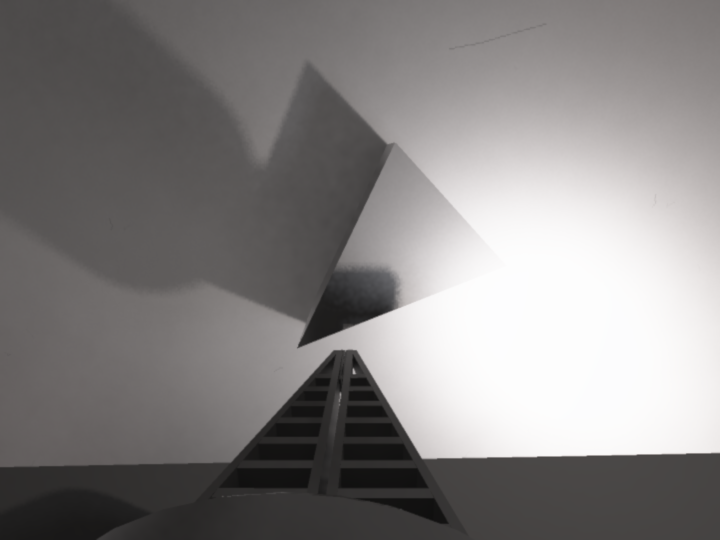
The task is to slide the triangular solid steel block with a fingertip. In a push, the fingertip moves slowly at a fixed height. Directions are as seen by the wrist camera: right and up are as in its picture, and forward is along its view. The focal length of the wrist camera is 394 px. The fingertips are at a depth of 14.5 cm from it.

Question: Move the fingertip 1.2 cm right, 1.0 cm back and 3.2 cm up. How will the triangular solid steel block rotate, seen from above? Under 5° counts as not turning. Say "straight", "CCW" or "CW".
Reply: CW

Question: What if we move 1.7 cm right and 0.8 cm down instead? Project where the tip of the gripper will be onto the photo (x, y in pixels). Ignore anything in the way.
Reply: (392, 378)

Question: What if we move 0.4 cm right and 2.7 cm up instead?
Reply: (356, 283)

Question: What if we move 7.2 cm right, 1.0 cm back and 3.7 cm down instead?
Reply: (554, 470)
